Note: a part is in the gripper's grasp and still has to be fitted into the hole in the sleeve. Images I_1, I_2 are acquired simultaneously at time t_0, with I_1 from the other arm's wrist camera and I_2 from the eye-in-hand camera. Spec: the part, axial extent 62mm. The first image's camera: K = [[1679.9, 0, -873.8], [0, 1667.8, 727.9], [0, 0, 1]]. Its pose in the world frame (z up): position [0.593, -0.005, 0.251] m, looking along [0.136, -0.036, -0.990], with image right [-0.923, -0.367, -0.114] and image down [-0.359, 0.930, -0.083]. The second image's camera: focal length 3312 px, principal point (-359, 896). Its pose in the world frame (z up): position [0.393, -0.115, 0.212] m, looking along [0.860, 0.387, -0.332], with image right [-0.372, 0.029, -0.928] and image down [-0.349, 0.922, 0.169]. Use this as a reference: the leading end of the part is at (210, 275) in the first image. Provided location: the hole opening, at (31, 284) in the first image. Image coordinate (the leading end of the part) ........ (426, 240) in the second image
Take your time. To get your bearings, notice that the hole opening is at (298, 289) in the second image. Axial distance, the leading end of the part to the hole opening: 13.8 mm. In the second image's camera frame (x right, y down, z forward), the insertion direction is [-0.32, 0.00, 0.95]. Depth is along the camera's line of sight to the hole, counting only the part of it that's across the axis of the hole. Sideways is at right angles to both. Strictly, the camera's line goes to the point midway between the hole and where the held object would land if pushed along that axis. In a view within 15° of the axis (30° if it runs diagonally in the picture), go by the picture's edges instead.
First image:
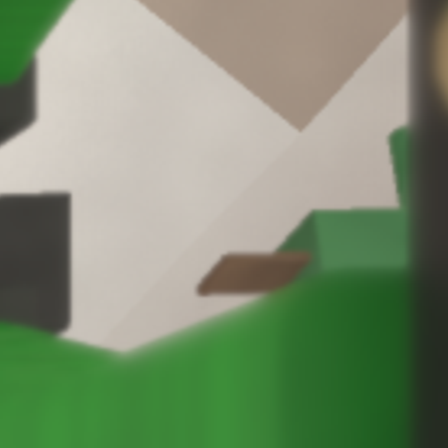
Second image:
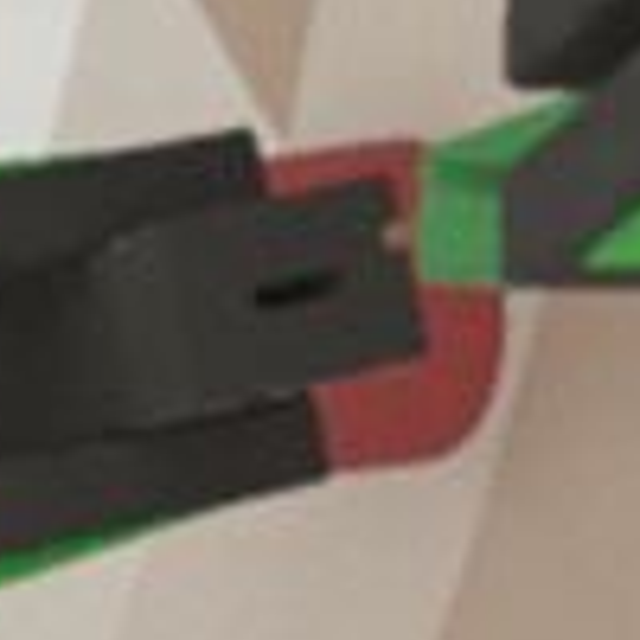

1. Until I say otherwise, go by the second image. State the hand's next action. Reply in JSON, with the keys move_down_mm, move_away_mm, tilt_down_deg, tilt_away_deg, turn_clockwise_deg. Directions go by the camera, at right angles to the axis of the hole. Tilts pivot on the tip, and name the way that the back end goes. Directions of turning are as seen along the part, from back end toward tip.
{"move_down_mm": 0.2, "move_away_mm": 0.1, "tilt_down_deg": -1, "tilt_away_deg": 2, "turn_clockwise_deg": -16}
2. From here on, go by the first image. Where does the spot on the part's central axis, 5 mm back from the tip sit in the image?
(277, 273)
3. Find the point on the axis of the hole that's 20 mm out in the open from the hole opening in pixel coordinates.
(292, 275)
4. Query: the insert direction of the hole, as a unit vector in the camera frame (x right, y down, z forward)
[-0.99, 0.00, 0.13]
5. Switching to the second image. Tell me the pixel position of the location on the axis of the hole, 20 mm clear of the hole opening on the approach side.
(494, 221)
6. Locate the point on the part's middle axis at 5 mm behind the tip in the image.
(476, 224)
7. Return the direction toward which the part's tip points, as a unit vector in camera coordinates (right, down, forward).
[-0.29, -0.02, 0.96]
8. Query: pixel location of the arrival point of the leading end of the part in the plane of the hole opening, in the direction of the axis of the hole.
(296, 285)
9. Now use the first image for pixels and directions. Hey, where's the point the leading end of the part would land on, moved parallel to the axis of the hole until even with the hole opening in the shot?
(32, 280)
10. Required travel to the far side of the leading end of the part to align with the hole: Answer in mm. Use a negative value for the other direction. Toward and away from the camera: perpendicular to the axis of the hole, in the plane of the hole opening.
0.1
